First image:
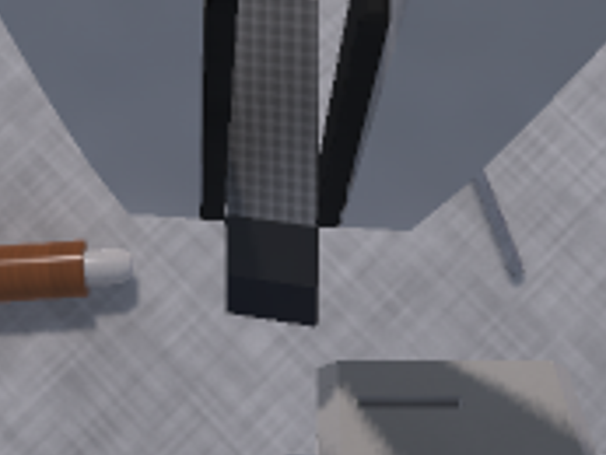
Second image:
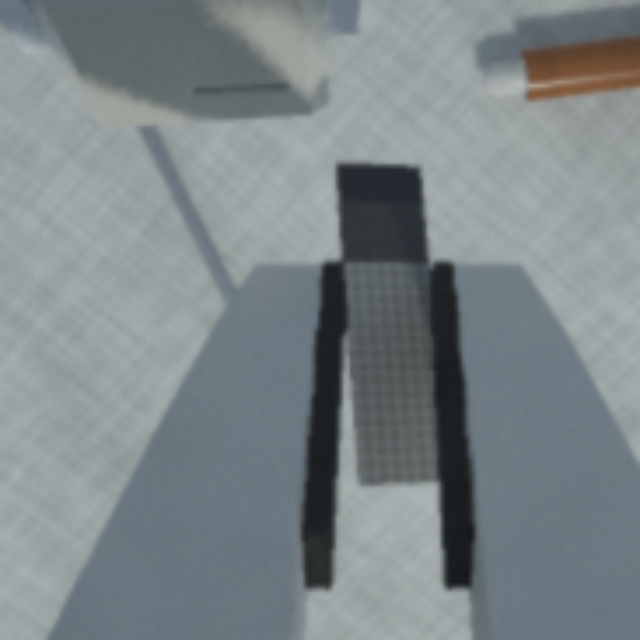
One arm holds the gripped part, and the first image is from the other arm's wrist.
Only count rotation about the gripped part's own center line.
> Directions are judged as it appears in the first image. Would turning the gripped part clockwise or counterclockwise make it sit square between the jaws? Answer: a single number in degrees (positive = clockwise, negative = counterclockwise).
-19.4

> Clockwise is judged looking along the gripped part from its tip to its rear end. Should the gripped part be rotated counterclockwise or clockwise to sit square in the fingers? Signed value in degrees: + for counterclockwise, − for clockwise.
-19.4

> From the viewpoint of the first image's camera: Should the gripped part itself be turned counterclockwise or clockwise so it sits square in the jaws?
counterclockwise

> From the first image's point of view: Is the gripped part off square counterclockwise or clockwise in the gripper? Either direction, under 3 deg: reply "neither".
clockwise
